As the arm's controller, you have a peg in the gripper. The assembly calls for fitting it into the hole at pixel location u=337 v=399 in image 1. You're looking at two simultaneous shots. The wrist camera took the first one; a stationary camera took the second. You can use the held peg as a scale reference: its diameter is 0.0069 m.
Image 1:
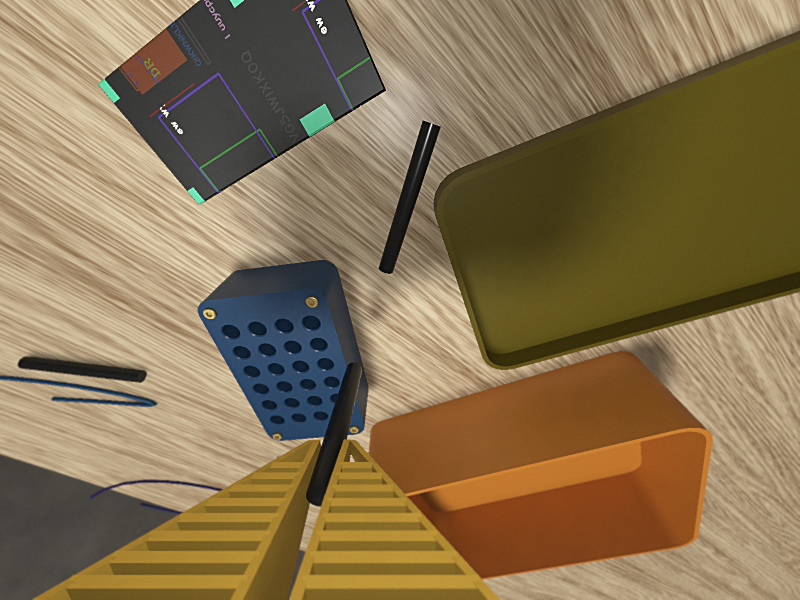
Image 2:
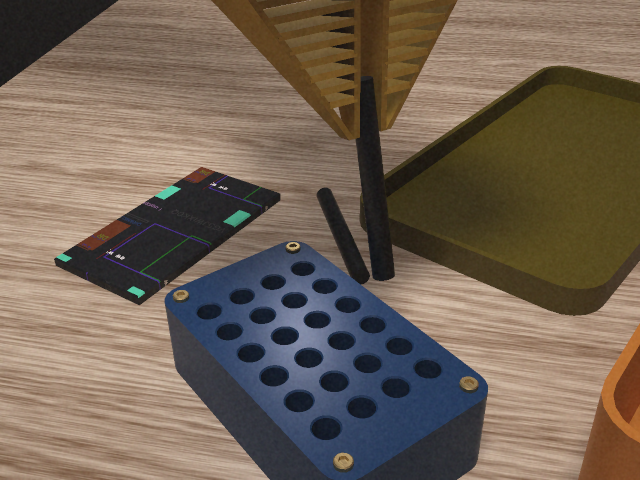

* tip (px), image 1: (354, 369)
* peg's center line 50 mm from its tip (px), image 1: (328, 462)
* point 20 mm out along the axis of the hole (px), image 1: (329, 436)
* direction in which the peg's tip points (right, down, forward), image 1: [0.00, -0.31, 0.95]
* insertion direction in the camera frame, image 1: [0.00, -0.53, 0.85]
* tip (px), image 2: (383, 275)
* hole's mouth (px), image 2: (399, 345)
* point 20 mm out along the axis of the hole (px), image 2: (402, 288)
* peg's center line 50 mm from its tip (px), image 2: (364, 114)
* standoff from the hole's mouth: 4 mm
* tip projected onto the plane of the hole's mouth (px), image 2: (383, 287)
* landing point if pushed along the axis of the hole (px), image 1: (355, 362)
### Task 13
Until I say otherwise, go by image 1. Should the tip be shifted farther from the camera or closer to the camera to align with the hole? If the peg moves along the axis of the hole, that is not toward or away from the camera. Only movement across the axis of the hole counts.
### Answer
farther
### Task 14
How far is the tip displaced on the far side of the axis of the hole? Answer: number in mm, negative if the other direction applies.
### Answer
-26
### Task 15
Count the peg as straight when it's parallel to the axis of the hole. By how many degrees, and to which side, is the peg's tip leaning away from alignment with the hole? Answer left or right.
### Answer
3 degrees, right
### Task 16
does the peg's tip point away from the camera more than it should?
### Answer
yes
